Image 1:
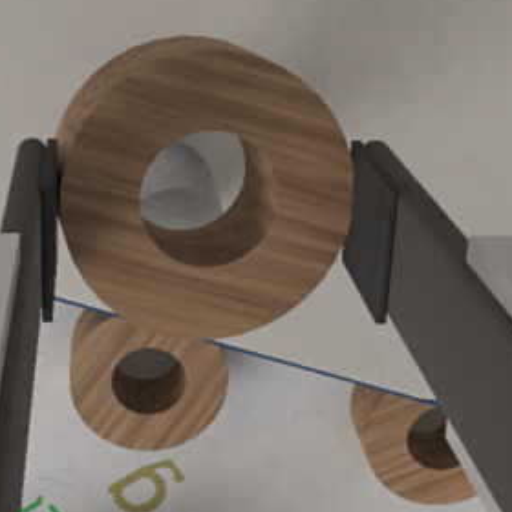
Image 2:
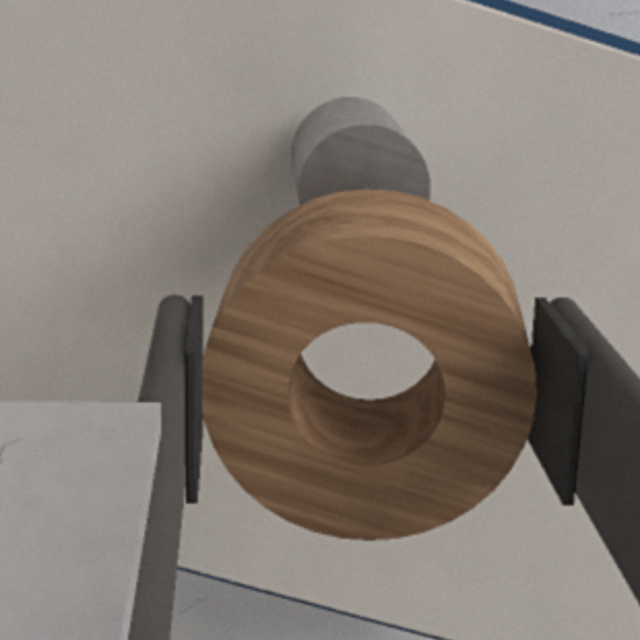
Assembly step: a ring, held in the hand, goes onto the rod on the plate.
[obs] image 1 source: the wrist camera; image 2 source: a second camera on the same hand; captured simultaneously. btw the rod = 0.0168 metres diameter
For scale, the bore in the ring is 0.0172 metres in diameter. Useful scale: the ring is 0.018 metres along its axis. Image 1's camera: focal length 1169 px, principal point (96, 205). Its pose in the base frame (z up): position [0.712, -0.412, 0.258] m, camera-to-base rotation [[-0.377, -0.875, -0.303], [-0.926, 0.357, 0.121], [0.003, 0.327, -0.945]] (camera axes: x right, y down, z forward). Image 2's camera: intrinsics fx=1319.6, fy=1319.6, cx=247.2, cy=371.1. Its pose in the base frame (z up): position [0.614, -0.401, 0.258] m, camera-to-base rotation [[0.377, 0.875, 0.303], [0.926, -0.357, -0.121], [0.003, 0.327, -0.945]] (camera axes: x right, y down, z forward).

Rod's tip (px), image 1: (174, 241)
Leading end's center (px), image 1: (183, 169)
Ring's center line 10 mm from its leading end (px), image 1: (197, 185)
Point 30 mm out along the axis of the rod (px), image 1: (190, 325)
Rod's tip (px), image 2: (364, 191)
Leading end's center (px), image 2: (368, 334)
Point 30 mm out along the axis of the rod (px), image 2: (389, 247)
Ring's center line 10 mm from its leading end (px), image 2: (367, 368)
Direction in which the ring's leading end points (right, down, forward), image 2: [0.10, -0.40, 0.91]
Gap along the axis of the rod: 12.1 mm
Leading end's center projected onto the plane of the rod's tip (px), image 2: (360, 306)
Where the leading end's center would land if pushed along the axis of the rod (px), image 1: (177, 144)
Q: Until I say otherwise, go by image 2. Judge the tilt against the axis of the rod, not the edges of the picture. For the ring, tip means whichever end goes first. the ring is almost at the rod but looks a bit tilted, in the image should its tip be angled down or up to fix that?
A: its tip should be angled down.
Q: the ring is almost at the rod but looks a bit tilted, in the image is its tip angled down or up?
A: its tip is angled up.
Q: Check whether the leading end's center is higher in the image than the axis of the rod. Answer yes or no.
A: No
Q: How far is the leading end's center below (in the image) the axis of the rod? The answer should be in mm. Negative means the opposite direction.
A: 15.2
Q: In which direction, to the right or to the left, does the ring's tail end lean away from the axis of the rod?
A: Left
